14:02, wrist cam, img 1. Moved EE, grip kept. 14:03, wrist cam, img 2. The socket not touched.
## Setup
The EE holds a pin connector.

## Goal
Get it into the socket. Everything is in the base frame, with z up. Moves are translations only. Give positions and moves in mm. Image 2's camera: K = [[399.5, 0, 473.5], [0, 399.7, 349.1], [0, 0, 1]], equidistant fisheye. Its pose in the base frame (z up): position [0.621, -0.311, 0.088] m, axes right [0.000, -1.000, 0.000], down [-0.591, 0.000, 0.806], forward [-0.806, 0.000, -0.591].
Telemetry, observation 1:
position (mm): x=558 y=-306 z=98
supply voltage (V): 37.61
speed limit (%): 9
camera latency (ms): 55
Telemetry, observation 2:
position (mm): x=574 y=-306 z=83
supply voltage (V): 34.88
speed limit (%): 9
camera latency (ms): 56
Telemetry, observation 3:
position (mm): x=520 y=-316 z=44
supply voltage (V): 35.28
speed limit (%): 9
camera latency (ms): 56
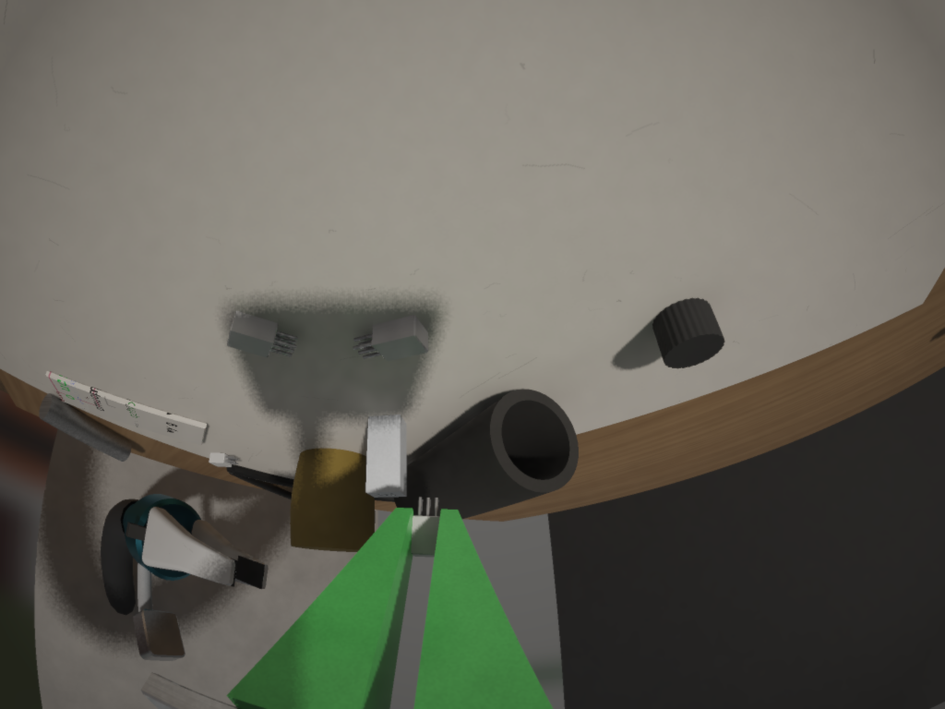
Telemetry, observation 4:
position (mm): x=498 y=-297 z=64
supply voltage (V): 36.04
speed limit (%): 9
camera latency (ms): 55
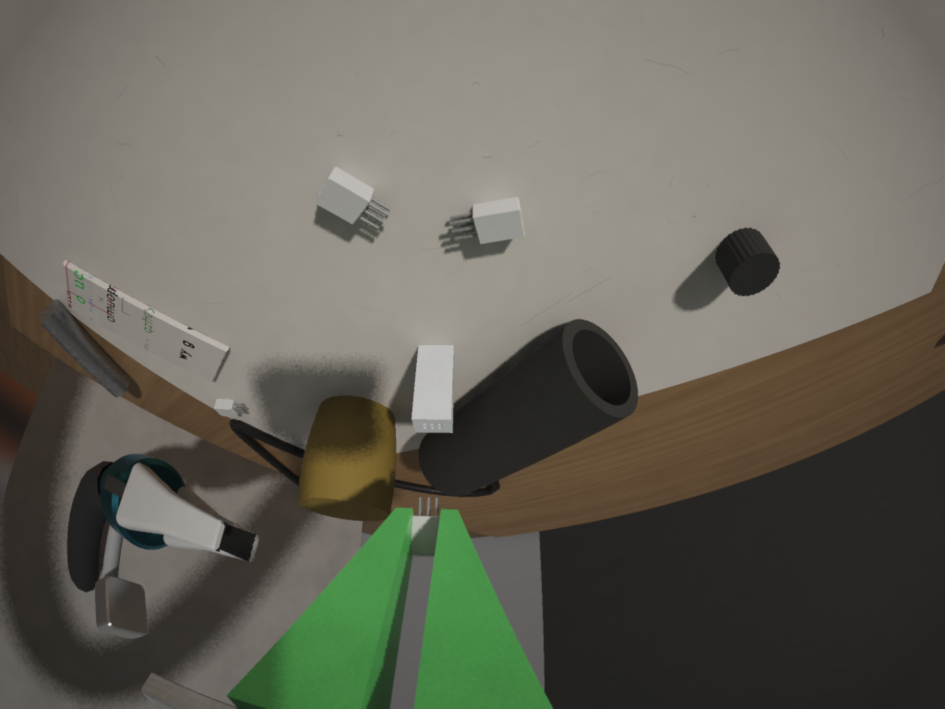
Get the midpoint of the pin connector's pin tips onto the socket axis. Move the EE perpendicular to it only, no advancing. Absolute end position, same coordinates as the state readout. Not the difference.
x=498 y=-297 z=64
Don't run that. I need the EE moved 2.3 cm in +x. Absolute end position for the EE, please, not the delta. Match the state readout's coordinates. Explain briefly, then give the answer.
Now at x=498 y=-297 z=64
Move by x=23 y=0 z=0
x: 498 + 23 = 521
y: -297 + 0 = -297
z: 64 + 0 = 64
Answer: x=521 y=-297 z=64
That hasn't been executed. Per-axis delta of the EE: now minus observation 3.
x=-22 y=19 z=20
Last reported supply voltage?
36.04 V
